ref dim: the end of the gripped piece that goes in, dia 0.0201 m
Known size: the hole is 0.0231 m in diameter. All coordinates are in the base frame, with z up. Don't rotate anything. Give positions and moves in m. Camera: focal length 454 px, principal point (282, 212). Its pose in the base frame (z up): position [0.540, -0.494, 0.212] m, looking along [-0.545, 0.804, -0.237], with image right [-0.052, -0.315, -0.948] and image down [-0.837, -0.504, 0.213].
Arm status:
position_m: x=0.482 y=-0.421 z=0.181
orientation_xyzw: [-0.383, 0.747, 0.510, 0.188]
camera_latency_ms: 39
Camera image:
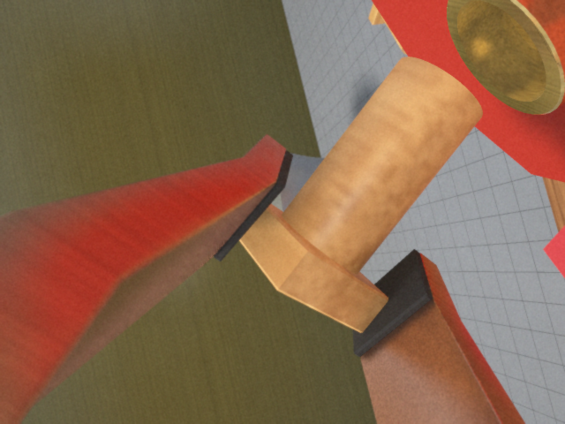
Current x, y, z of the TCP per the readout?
x=0.482 y=-0.421 z=0.181

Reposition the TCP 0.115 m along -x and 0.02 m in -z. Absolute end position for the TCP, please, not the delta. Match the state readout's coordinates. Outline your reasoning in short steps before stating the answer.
Now at x=0.482 y=-0.421 z=0.181
Move by x=-0.115 y=0.000 z=-0.020
x: 0.482 - 0.115 = 0.367
y: -0.421 + 0.000 = -0.421
z: 0.181 - 0.020 = 0.161
Answer: x=0.367 y=-0.421 z=0.161

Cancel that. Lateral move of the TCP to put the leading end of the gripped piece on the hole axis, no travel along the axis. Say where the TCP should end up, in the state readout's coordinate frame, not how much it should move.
x=0.483 y=-0.425 z=0.181
